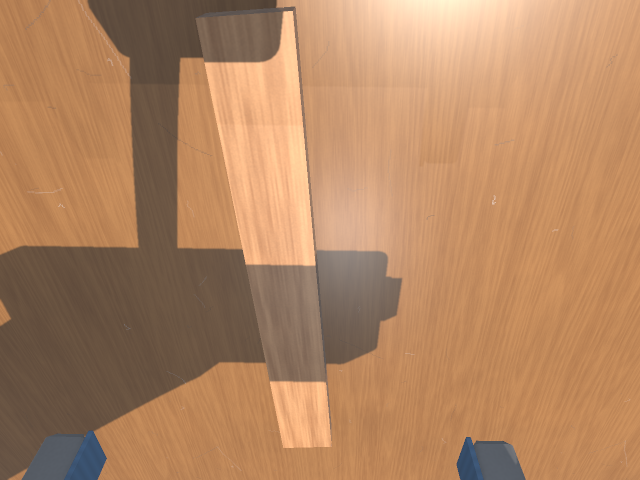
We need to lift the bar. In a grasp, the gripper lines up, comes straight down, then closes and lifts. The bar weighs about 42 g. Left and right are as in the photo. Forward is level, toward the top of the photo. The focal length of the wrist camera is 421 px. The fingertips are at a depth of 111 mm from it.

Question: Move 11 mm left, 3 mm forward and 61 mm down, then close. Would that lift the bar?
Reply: No.

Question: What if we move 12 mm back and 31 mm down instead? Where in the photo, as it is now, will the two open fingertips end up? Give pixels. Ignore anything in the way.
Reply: [151, 376] and [429, 381]

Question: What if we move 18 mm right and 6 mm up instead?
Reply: [162, 469] and [540, 475]

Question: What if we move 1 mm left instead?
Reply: [95, 443] and [455, 449]

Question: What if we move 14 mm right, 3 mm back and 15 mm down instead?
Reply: [171, 402] and [490, 407]

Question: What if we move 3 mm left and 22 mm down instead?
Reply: [123, 376] and [432, 381]
